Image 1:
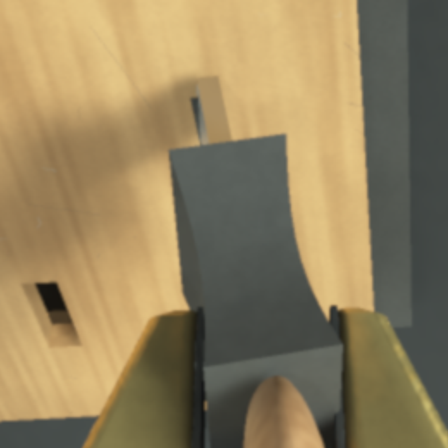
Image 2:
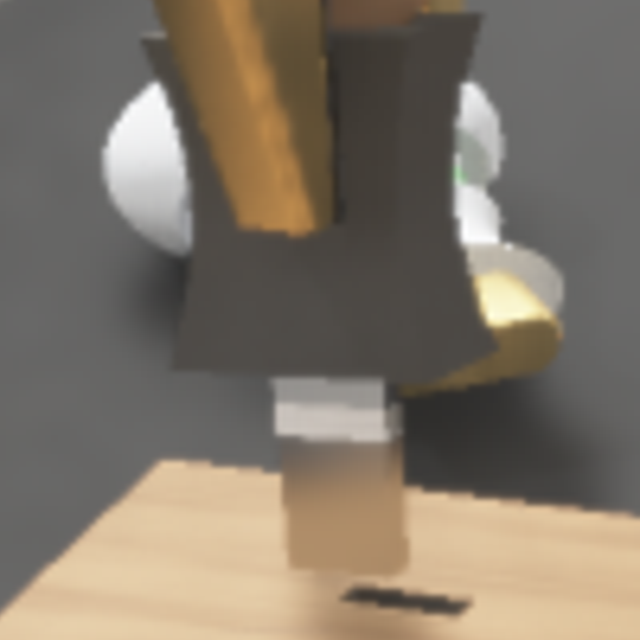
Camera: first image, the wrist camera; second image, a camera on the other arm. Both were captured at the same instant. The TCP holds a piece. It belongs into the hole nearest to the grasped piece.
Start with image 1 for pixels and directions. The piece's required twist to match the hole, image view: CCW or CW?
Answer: CCW

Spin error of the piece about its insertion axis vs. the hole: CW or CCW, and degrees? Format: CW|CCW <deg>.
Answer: CW 5

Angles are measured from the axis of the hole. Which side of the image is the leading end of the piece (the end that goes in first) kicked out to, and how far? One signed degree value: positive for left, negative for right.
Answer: 9°

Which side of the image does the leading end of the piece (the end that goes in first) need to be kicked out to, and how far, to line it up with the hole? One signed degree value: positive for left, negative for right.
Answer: -9°

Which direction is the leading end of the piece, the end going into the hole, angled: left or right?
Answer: left

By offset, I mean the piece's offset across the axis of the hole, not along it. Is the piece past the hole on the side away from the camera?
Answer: No

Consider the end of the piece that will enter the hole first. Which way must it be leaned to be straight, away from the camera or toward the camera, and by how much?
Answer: Toward the camera, 6°
